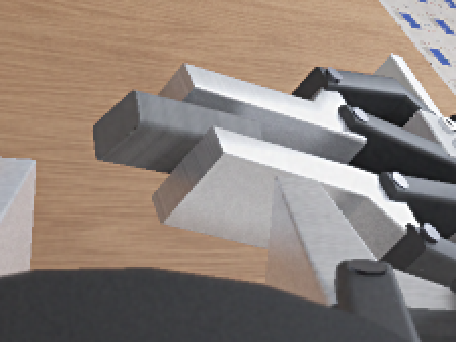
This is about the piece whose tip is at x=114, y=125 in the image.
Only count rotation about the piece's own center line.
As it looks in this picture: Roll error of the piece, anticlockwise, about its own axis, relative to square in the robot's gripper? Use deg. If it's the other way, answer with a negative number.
-15
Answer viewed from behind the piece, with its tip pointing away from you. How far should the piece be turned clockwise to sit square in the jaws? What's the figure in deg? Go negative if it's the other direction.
15
